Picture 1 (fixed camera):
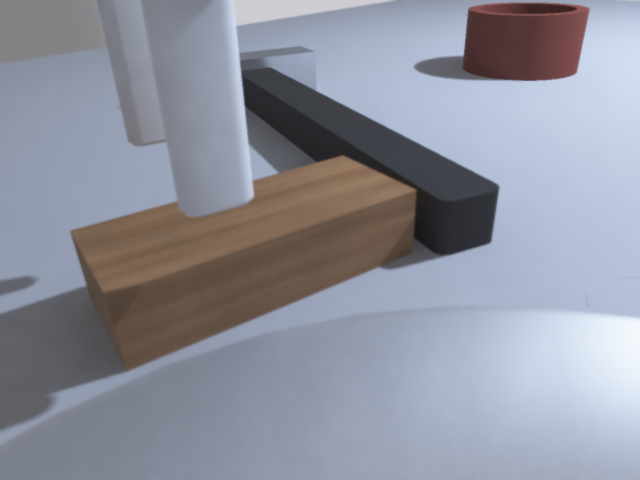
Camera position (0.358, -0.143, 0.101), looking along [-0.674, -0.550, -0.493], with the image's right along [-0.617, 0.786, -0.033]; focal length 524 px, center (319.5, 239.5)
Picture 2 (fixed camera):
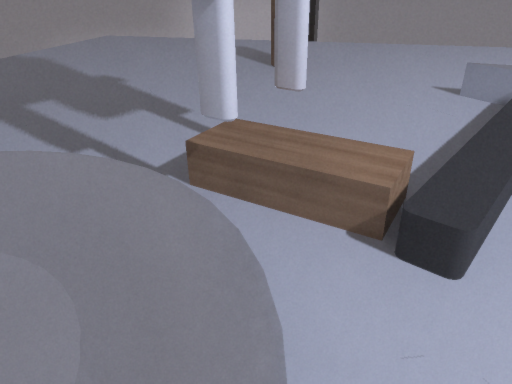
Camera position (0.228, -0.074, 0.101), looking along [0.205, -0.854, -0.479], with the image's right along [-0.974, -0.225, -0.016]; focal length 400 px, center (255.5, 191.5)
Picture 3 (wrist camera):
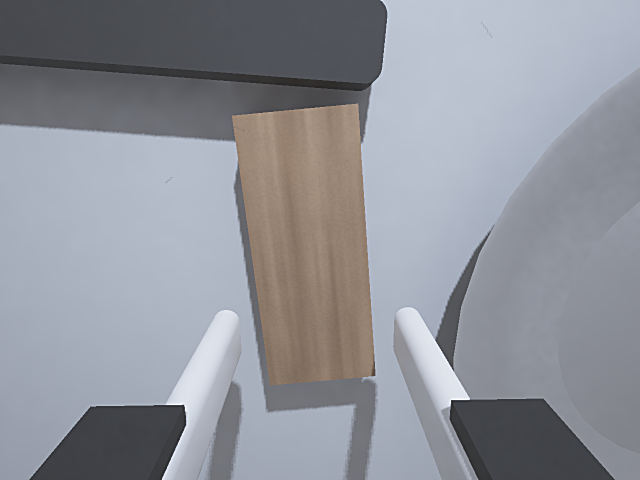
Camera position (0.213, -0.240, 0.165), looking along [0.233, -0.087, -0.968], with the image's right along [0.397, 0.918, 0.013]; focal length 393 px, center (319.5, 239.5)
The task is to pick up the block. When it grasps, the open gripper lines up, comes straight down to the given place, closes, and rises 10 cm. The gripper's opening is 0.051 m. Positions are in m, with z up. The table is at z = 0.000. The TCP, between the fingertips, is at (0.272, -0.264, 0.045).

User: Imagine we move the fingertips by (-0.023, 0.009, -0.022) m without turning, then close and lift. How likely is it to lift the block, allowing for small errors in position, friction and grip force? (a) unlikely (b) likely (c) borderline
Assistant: c

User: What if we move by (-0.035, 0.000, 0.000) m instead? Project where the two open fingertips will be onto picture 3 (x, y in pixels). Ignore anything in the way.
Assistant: (192, 242) and (354, 240)

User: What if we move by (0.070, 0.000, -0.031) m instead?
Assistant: (321, 429) and (434, 427)

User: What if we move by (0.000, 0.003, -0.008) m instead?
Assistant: (253, 319) and (396, 317)

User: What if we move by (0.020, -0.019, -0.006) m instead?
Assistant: (221, 391) and (361, 388)

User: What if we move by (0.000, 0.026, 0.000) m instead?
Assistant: (313, 304) and (466, 302)

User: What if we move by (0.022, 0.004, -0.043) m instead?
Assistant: (287, 326) and (399, 324)

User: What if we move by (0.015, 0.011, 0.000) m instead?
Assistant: (289, 358) and (438, 355)

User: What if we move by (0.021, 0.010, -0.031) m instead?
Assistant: (297, 332) and (418, 330)
